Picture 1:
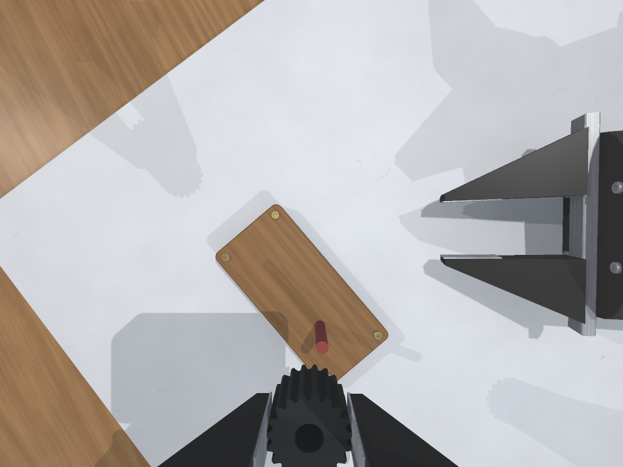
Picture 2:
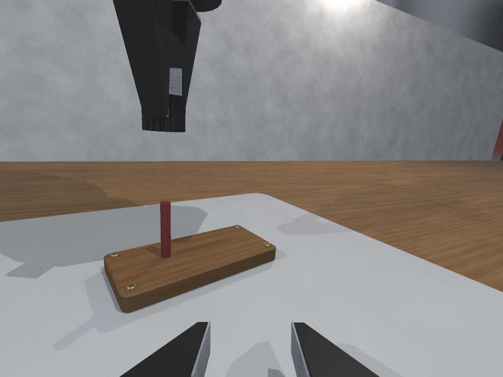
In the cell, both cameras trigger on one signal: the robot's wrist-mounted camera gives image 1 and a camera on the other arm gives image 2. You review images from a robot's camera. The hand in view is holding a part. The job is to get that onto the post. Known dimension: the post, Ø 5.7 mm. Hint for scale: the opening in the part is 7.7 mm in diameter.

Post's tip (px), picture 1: [322, 347]
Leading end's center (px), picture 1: [309, 399]
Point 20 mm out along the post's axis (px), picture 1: [324, 366]
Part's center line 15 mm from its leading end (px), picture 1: [309, 428]
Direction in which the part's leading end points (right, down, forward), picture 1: [0.00, 0.00, 1.00]
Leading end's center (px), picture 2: [164, 130]
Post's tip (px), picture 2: [165, 202]
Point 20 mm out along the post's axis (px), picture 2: [164, 167]
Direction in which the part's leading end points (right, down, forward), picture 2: [-0.07, 0.97, 0.24]
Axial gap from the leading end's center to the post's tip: 39.9 mm
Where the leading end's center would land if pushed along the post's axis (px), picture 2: [165, 199]
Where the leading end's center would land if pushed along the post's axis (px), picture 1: [309, 352]
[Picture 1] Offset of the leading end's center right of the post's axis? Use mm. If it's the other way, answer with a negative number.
-5.8
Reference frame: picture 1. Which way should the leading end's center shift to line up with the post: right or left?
Right
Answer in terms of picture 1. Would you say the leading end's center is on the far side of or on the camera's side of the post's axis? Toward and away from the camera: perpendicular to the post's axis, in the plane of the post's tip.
Far side
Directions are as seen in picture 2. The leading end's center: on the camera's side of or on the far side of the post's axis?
Far side
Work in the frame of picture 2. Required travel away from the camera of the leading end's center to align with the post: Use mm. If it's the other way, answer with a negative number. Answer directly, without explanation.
-6.1
